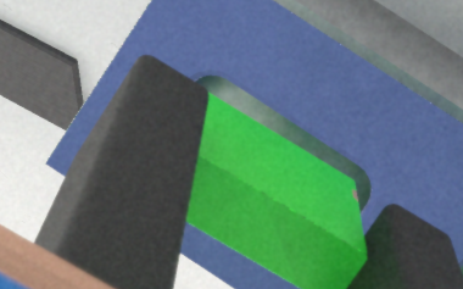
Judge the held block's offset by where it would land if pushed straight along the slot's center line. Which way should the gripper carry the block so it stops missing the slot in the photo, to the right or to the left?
It should carry it to the left.
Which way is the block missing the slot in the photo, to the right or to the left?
It's missing it to the right.
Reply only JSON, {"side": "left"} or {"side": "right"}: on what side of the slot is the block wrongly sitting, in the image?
{"side": "right"}
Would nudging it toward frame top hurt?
Yes
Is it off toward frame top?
Yes
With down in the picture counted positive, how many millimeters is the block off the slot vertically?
-3.1 mm
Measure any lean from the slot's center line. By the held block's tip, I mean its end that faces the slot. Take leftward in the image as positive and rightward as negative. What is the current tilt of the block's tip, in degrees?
3°
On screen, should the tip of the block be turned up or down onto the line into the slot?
down
